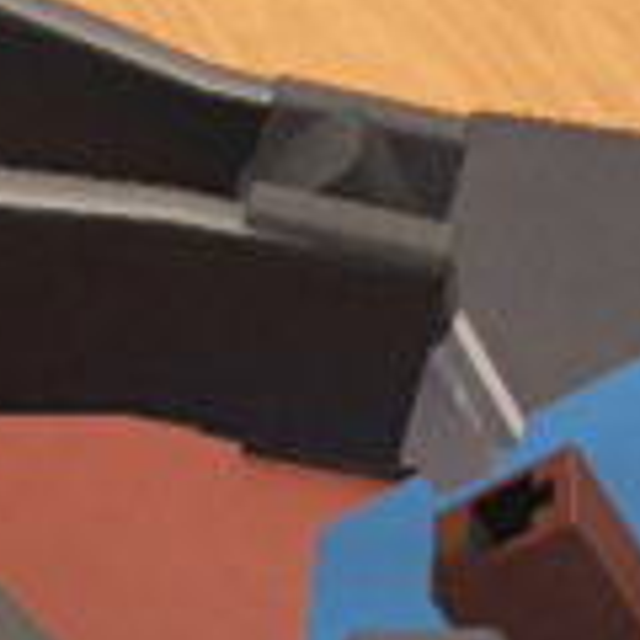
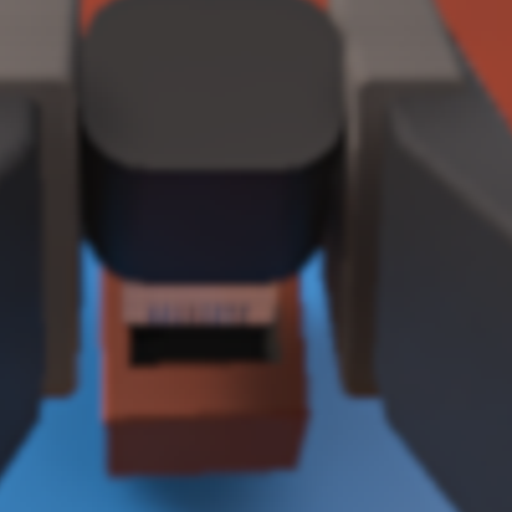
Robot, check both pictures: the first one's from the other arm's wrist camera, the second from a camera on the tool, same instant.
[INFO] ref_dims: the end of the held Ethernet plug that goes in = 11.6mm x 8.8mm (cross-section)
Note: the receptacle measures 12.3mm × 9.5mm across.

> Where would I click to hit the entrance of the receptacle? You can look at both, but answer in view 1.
(500, 516)
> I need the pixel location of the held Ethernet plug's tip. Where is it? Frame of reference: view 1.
(471, 455)
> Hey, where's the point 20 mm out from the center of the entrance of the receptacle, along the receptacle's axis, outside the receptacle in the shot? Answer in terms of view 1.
(393, 356)
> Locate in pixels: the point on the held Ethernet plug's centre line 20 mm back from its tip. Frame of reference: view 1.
(373, 288)
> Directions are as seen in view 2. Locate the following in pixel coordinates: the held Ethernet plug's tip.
(196, 284)
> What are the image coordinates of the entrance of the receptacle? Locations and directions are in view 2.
(202, 322)
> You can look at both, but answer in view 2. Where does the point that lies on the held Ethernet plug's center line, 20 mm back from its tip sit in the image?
(205, 173)
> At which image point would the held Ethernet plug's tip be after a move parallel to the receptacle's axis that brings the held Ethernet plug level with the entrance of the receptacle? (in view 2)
(194, 313)
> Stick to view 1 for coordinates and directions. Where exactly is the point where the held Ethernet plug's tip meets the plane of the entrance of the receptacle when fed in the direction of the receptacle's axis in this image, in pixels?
(507, 509)
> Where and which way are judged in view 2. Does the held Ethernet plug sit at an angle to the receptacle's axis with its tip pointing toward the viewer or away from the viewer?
toward
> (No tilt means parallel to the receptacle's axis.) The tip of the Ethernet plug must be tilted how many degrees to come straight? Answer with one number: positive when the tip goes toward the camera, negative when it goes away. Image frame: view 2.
-3°
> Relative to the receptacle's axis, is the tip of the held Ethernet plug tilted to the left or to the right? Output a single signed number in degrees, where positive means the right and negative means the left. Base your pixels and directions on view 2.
0
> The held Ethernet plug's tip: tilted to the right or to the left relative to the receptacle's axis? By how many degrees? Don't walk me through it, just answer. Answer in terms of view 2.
0°
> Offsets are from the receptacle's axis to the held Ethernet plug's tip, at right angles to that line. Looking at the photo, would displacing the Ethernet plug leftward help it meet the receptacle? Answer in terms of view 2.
No
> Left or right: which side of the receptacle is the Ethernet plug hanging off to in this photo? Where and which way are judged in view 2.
left
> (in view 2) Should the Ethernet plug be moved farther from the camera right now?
No
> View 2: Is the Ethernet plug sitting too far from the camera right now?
Yes
